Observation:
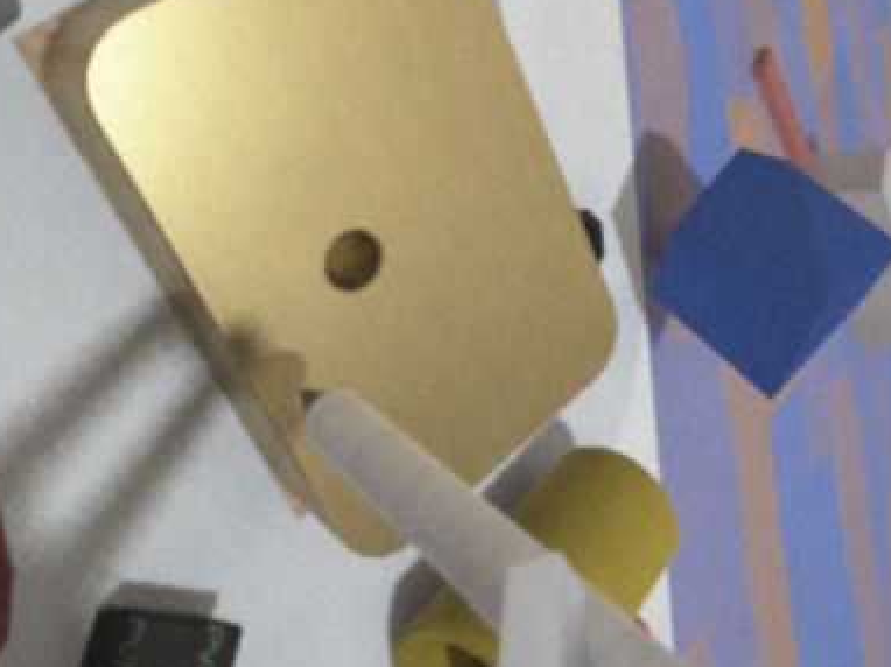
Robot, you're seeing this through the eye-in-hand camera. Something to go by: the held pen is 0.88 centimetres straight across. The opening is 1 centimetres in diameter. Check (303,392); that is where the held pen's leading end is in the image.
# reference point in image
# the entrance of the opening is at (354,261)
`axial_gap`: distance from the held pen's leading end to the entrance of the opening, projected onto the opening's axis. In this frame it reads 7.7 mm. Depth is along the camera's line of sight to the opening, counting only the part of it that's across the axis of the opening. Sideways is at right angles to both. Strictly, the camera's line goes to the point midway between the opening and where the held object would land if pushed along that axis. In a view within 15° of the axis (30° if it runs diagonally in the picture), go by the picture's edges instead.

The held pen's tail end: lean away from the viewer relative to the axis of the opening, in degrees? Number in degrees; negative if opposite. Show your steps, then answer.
If it were straight, the held pen would be seen about 32° from end-on
It's seen about 29° from end-on
Its tail end leans 32 - 29 = 3° toward the viewer, so its leading end points away from the viewer
Answer: -3
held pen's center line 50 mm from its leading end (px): (467,540)
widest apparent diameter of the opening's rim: 63 px
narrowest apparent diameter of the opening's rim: 53 px
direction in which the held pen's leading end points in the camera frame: [-0.55, -0.09, 0.83]
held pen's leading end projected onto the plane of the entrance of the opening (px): (282,376)
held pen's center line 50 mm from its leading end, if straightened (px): (490,537)
